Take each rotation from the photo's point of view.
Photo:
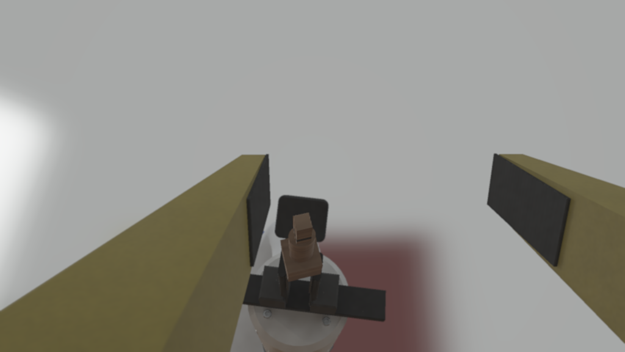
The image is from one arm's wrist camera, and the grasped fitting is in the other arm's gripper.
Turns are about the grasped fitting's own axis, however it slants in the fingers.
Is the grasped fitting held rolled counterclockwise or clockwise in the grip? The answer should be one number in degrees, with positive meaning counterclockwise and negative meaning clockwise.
21
